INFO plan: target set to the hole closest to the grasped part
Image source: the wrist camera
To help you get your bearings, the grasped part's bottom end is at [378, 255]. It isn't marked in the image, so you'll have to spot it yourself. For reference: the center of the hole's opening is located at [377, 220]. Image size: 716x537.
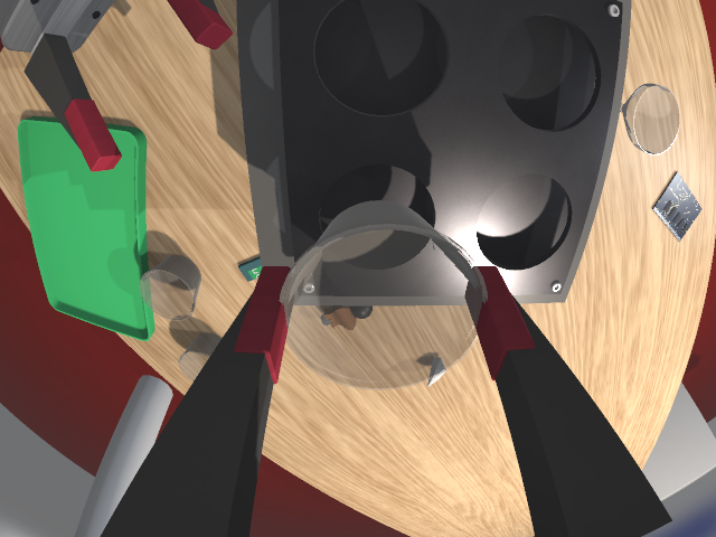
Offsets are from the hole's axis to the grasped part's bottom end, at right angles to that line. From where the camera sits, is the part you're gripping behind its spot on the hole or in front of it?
Behind
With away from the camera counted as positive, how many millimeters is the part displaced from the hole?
6.2 mm
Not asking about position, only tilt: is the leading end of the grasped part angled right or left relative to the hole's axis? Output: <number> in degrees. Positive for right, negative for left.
0
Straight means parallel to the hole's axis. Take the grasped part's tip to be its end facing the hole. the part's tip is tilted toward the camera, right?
no
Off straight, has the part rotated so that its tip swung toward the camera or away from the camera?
Away from the camera
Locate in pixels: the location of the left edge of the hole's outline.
[319, 227]
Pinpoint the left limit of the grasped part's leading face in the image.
[320, 261]
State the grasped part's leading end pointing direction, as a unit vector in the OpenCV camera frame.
[0.00, -0.51, 0.86]
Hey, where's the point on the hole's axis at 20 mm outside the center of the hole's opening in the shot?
[380, 244]
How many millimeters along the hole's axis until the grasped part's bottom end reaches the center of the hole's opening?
17.2 mm
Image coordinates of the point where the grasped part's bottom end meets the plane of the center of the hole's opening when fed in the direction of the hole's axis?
[376, 234]
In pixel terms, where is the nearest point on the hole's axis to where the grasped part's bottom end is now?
[380, 240]
